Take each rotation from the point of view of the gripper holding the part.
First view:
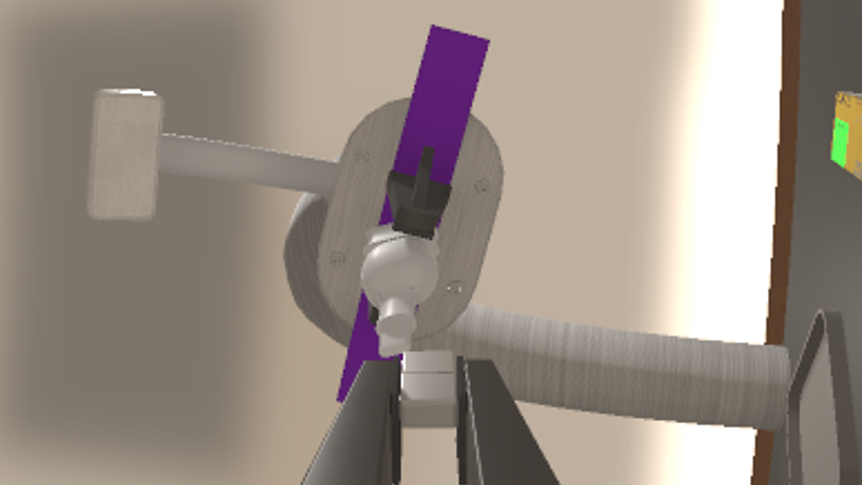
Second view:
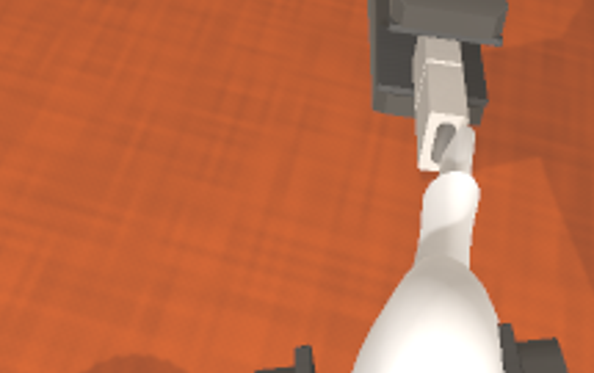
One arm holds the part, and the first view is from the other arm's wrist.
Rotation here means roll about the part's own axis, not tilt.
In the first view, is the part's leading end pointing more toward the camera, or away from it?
toward
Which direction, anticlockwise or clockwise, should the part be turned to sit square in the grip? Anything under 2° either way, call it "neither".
anticlockwise
